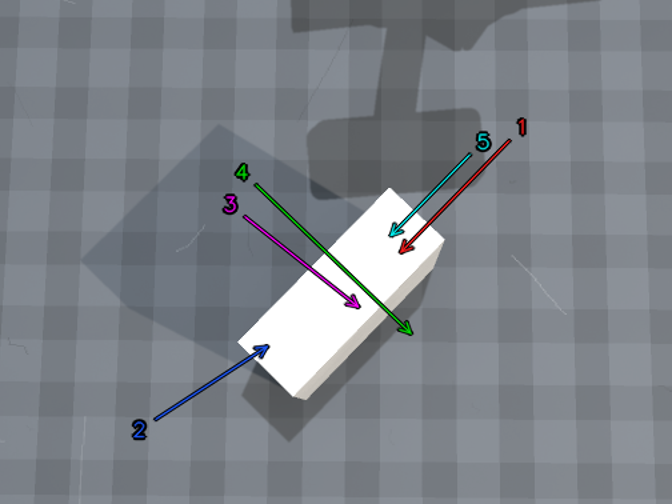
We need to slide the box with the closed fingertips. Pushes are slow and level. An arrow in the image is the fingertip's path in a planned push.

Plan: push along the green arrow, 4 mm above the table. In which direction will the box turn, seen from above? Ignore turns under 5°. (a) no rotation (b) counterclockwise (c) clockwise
c
